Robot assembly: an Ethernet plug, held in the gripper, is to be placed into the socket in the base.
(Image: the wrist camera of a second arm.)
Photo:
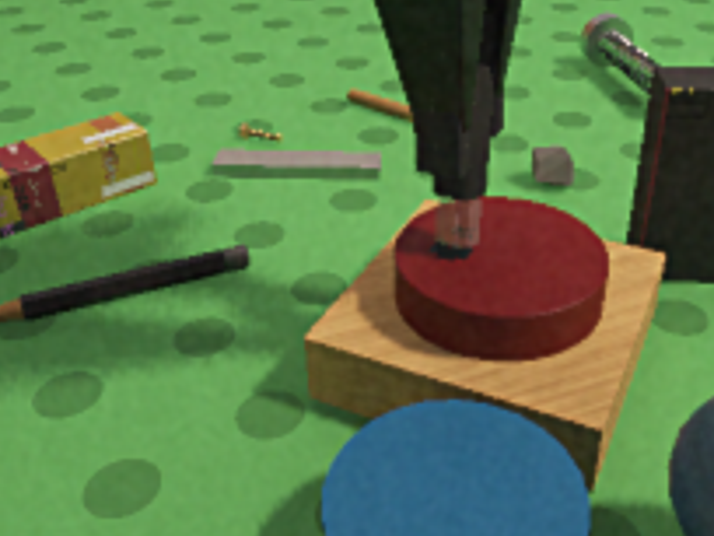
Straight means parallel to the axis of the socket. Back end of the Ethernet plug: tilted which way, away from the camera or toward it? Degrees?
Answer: Away from the camera, 16°
